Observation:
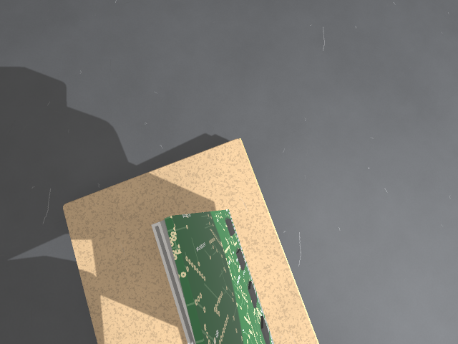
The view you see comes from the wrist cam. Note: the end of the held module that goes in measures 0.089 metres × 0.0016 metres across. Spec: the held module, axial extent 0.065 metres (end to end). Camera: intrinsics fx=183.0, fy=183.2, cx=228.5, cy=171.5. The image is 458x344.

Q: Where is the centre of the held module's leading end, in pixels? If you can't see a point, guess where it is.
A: [257, 299]
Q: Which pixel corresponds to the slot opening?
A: [181, 308]
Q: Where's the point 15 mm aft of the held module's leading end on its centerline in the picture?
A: [257, 318]
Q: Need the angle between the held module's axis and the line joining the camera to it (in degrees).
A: 24
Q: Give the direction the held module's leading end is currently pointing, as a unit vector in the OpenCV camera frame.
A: [0.17, 0.18, 0.97]
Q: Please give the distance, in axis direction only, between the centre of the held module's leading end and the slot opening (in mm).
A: 6.6
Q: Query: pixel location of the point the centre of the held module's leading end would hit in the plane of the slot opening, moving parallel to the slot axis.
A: [256, 292]
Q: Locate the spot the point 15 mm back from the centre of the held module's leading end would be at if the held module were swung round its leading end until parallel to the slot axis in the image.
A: [260, 322]
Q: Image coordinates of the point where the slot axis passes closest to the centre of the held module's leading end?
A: [177, 317]
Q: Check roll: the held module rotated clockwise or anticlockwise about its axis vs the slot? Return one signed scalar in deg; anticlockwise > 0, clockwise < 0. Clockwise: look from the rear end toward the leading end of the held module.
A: 0
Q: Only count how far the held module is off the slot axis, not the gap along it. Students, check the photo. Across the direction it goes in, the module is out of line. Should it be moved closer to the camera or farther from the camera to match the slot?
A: Farther
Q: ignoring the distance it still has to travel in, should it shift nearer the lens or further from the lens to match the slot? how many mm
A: further from the lens, 18.2 mm
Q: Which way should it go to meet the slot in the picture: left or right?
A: Left
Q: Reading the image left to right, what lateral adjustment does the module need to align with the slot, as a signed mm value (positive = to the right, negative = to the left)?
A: -36.0 mm
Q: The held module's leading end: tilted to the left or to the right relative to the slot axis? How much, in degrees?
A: 6° right
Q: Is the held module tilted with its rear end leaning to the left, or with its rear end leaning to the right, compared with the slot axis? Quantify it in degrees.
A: 6° left
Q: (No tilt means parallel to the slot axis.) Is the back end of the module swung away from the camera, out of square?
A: No
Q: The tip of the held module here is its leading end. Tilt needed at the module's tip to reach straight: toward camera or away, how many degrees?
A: Toward, 4°
